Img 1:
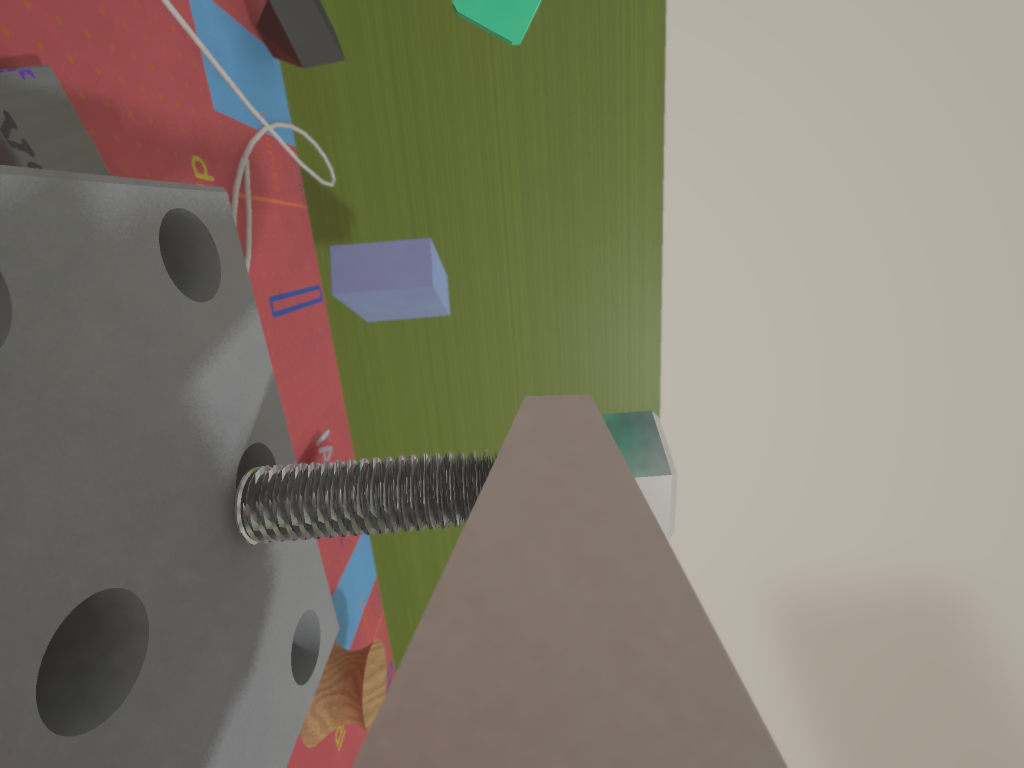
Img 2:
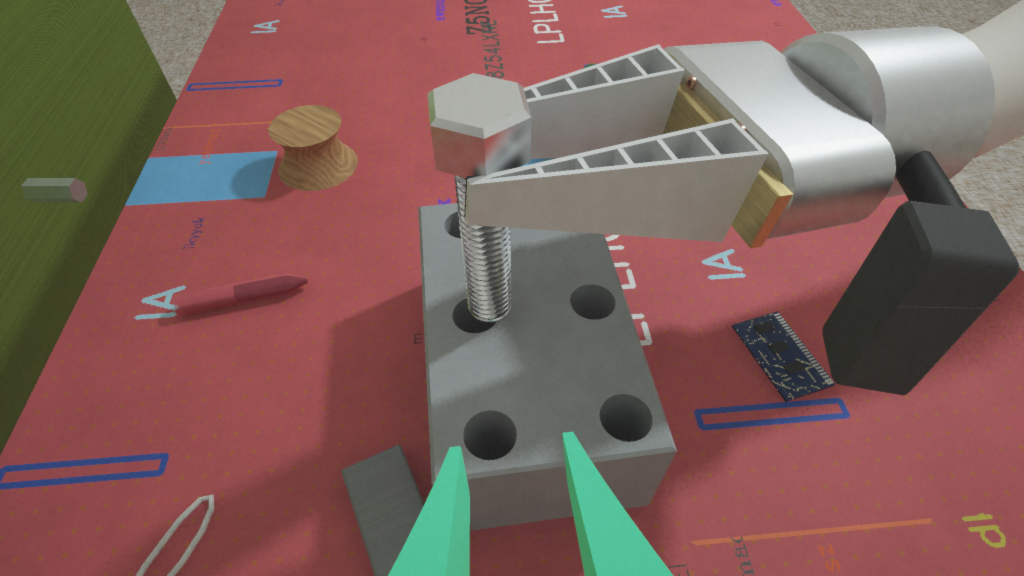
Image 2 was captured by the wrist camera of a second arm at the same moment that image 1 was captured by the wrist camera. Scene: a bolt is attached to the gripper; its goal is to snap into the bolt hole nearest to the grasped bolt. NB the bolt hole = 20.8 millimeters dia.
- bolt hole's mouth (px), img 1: (258, 481)
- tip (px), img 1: (254, 504)
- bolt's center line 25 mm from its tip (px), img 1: (350, 497)
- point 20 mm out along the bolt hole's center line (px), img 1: (332, 475)
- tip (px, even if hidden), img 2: (489, 305)
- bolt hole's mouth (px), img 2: (475, 314)
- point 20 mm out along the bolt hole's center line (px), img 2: (473, 286)
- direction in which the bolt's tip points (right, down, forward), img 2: [0.00, 0.63, 0.77]
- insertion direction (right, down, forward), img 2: [0.00, 0.63, 0.78]
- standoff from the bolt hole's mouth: 1.4 mm
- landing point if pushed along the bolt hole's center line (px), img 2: (489, 307)
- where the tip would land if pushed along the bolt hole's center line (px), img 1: (248, 504)

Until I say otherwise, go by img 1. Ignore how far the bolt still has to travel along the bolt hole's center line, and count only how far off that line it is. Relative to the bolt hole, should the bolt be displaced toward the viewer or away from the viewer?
Away from the viewer

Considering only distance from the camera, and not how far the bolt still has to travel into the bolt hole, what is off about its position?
It is too close to the camera

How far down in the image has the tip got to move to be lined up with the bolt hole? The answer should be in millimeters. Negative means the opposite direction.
-5.9

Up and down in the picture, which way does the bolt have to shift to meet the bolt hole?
Up
